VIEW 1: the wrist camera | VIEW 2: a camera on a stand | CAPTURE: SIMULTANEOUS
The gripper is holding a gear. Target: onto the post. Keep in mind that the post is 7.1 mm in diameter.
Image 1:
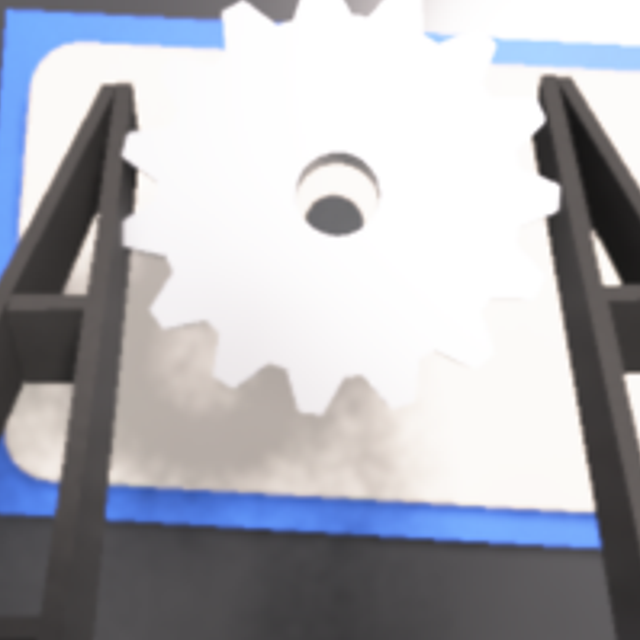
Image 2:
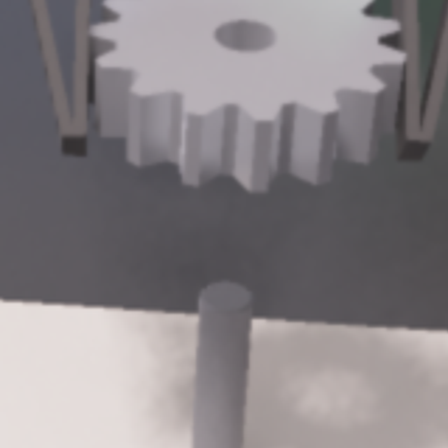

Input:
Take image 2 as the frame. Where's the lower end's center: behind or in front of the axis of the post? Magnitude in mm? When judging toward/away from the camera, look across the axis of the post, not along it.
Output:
1 mm behind

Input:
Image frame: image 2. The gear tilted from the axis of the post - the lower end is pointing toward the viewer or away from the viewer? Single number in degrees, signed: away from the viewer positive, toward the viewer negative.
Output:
1
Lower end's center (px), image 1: (336, 205)
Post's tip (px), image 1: (333, 224)
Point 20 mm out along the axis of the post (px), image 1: (337, 208)
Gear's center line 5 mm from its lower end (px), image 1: (337, 199)
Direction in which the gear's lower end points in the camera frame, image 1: [0.02, 0.12, 0.99]
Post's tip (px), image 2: (226, 295)
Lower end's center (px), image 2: (240, 104)
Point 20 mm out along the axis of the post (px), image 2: (234, 169)
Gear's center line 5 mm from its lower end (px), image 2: (243, 69)
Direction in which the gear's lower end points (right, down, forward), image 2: [0.04, 0.81, 0.58]
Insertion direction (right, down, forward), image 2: [0.05, 0.82, 0.57]
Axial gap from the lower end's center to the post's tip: 29 mm
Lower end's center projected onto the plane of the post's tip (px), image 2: (228, 293)
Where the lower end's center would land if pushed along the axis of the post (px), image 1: (332, 229)

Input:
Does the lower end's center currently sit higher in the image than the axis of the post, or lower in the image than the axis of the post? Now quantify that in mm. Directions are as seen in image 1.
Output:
1 mm lower
